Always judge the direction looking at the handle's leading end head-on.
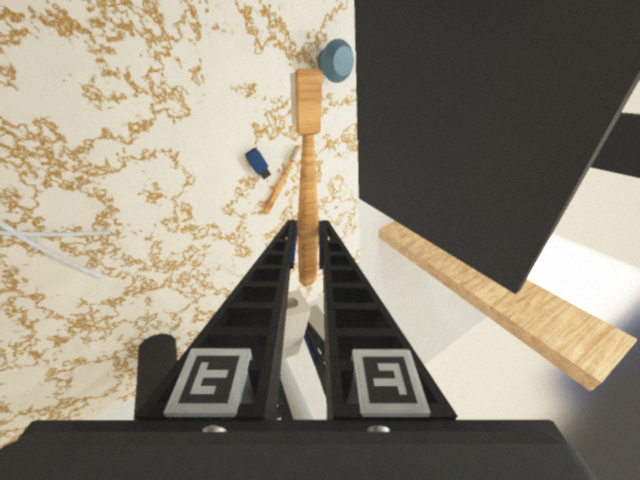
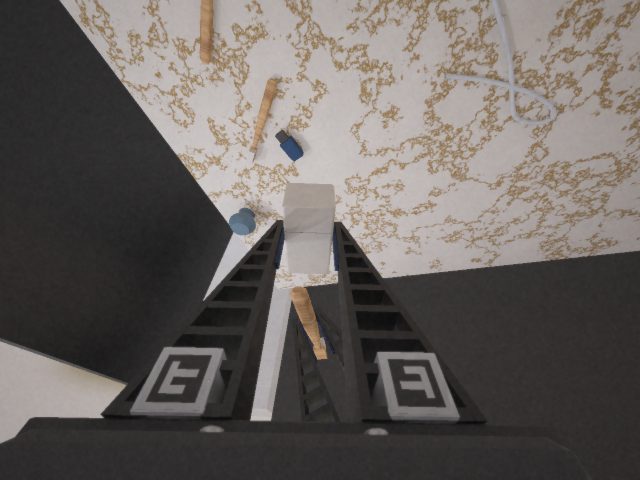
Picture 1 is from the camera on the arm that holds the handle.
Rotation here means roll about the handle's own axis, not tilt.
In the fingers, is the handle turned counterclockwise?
no
